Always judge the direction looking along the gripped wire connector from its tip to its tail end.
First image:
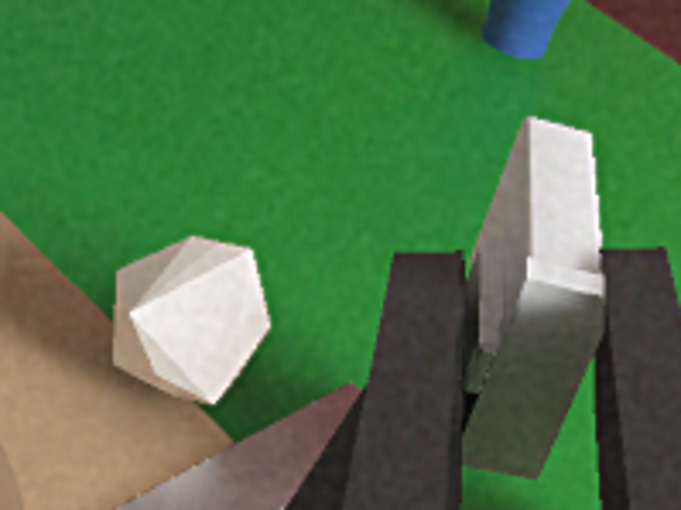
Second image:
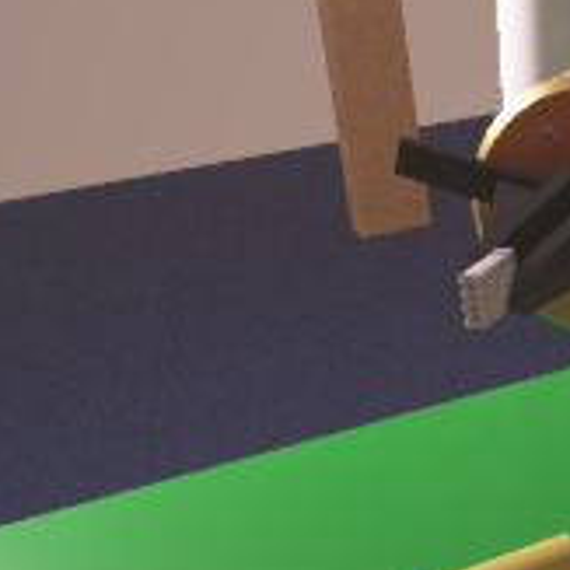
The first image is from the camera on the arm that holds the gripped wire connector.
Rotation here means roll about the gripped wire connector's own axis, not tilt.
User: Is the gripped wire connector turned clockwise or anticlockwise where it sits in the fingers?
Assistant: Anticlockwise
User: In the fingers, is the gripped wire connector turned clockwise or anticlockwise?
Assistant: Anticlockwise
